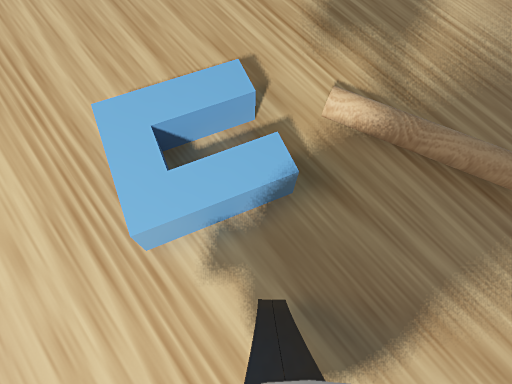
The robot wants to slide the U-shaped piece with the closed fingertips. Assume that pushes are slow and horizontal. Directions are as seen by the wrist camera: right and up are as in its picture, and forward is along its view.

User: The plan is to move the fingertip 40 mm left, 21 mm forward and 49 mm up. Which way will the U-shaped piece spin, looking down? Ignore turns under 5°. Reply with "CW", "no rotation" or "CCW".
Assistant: CW
